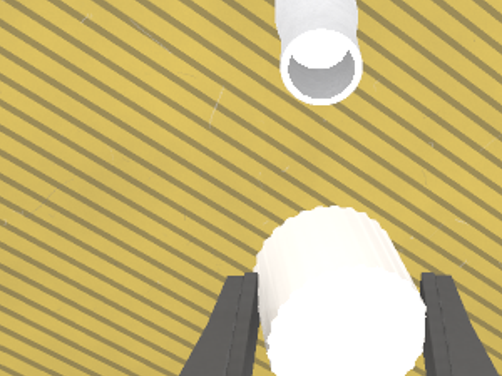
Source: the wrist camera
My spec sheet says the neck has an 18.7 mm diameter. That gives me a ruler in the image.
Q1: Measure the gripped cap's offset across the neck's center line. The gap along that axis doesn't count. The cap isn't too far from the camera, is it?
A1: Yes, it is.

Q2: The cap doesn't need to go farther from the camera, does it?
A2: No, it doesn't.

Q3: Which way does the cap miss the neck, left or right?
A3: left

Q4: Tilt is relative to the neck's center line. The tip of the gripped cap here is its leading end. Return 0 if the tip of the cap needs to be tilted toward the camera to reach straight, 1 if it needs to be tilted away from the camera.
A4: 0

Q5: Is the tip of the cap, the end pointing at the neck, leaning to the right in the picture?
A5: No
